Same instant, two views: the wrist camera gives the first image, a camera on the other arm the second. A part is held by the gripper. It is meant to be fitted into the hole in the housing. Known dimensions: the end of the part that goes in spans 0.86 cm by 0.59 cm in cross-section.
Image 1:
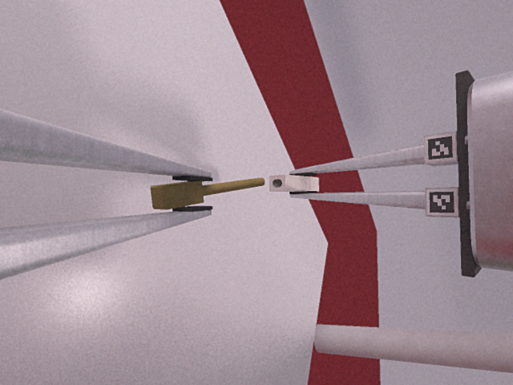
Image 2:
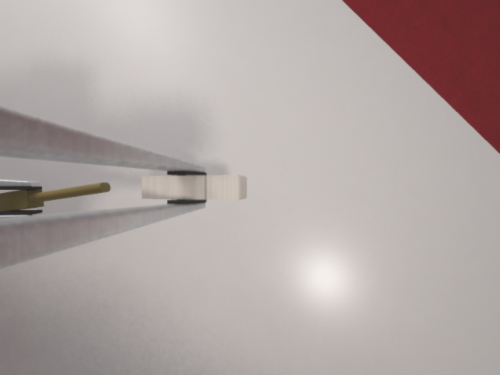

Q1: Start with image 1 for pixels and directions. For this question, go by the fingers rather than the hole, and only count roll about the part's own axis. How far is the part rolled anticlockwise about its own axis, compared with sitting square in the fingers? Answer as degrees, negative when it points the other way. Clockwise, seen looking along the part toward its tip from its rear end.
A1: 0

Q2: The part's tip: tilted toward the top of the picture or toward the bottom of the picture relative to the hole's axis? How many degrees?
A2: up, 7°

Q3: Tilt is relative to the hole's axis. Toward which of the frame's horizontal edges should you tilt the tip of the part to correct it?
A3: Toward the bottom edge

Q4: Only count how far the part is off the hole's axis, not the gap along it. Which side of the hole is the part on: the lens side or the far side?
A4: the lens side

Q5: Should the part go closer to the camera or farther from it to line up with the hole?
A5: Farther

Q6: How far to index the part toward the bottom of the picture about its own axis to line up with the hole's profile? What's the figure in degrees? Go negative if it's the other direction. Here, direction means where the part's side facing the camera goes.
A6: -1

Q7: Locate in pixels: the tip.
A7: (260, 181)

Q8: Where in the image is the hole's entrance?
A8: (277, 183)

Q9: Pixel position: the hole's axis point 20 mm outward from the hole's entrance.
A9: (261, 182)

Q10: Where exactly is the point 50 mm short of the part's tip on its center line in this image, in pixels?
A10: (205, 190)

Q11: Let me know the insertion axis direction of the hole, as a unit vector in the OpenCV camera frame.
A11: [0.63, 0.00, 0.78]

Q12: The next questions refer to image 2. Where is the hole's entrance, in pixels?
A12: (150, 187)

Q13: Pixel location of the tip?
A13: (105, 187)

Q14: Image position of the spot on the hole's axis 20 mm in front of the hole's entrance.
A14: (121, 187)

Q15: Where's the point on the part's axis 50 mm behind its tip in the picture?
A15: (42, 196)

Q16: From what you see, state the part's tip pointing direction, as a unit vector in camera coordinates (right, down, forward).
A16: [0.96, -0.13, -0.27]

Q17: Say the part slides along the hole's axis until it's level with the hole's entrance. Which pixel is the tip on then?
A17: (145, 187)

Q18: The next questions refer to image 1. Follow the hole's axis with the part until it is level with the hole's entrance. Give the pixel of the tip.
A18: (282, 182)

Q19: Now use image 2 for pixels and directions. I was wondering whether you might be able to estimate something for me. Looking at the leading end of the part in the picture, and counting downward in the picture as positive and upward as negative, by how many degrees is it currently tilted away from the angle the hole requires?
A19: -7°

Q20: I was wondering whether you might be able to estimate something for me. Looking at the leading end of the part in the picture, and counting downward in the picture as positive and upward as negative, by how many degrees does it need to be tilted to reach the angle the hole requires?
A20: +7°
